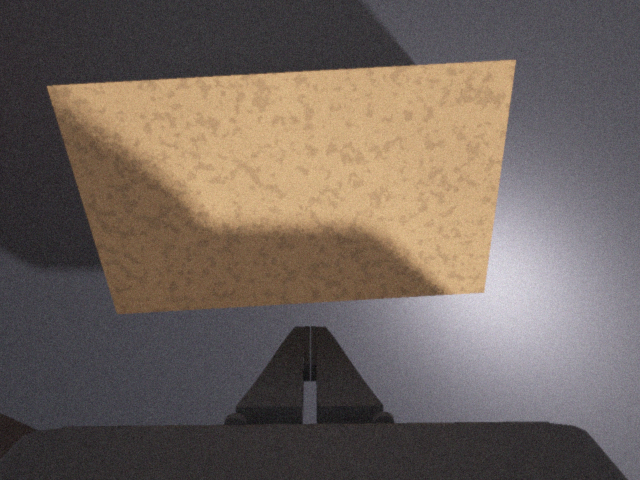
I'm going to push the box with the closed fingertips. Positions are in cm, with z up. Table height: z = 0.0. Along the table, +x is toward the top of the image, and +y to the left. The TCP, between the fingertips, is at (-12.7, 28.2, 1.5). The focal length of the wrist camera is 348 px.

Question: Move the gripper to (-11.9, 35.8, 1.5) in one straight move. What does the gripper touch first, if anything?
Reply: Nothing

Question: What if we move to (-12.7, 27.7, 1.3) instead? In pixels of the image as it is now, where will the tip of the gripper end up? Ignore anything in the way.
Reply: (322, 329)

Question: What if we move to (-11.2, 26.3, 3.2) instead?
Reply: (367, 325)

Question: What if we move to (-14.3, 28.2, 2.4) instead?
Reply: (310, 383)

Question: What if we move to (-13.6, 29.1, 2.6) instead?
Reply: (284, 374)

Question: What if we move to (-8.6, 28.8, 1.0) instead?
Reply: (293, 229)
